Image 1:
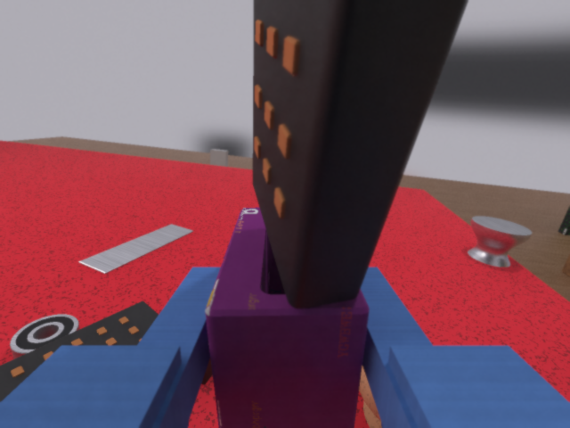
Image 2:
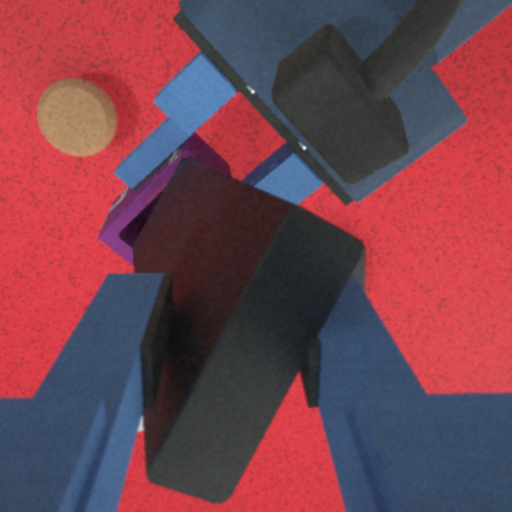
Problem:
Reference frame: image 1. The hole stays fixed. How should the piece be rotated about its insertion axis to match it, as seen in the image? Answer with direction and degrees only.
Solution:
clockwise 13 degrees
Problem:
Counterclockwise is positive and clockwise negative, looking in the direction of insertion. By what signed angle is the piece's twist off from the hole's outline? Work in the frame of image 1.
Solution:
+13°
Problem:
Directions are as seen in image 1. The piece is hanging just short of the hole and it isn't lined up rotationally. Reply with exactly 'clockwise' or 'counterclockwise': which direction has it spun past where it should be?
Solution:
counterclockwise
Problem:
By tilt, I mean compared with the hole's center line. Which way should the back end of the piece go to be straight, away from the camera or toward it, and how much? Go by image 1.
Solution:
Away from the camera, 17 degrees.
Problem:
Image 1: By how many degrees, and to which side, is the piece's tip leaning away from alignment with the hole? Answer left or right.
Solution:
5 degrees, left
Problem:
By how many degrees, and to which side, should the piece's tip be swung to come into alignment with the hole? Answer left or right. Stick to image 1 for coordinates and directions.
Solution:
5 degrees, right
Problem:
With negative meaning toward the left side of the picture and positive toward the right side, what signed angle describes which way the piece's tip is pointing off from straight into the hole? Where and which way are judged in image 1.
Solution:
-5°
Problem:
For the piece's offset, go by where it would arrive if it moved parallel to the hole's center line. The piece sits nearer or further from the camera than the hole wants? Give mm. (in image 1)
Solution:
Nearer, 6 mm.
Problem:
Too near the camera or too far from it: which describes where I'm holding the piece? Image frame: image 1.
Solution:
Too near the camera.
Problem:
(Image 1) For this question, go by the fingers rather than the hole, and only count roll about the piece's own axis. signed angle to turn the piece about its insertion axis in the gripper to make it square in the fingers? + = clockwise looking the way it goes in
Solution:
-30°
